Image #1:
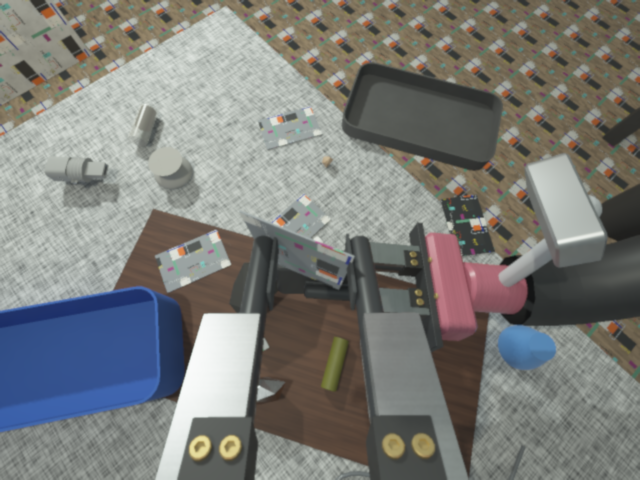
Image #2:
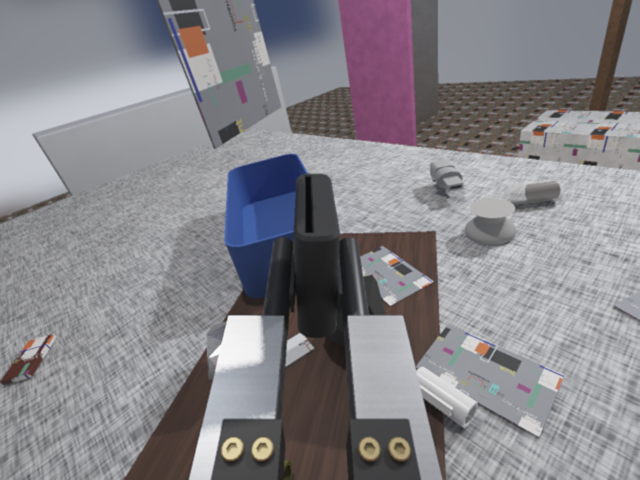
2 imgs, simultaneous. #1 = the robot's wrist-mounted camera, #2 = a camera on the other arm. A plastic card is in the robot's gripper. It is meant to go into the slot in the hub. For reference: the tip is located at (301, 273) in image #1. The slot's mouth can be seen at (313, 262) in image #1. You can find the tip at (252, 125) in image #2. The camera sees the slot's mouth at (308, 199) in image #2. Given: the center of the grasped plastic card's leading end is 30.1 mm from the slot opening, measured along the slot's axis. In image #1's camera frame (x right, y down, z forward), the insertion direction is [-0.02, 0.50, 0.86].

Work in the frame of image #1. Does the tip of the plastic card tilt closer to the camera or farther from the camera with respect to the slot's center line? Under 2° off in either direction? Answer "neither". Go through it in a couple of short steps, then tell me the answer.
If it were straight, the plastic card would be seen about 24° from end-on
It's seen about 12° from end-on
Its tail end leans 24 - 12 = 12° closer to the camera, so its tip points farther from the camera
Final answer: Farther
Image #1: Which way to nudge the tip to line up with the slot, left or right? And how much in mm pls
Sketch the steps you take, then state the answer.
Tip at (301, 273), slot at (313, 262)
Gap along the axis ≈ 30.1 mm
Pushed straight in, it lands at (302, 290)
Its miss has a component of 11.6 px left
Scale that way ≈ 1.31 px/mm
Offset = 11.6 / 1.31 = 8.9 mm
Final answer: 8.9 mm right
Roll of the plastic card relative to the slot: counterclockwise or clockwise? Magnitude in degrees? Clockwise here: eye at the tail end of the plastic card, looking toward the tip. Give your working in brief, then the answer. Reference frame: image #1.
Across its tip, its midline runs from (266, 259) to (336, 288)
Matched to the slot, that would run from (263, 273) to (339, 273)
So it's rolled about 23° clockwise
Final answer: 23° clockwise
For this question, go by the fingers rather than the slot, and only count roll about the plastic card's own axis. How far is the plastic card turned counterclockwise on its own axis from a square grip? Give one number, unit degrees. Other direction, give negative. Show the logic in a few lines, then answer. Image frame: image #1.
Across its tip, its midline runs from (266, 259) to (336, 288)
Square in the fingers, that would run from (263, 273) to (339, 273)
So it's rolled about 23° clockwise
Final answer: -23
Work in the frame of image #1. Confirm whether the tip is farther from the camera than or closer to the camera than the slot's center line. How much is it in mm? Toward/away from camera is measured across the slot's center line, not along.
22.6 mm closer
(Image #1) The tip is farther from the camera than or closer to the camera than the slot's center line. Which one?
Closer
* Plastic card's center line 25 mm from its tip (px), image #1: (300, 265)
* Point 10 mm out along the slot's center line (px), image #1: (313, 256)
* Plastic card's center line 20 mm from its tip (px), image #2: (236, 73)
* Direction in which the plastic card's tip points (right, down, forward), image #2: [0.22, 0.83, 0.52]
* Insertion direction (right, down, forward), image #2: [0.00, 0.85, 0.53]
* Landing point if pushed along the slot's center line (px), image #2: (259, 191)
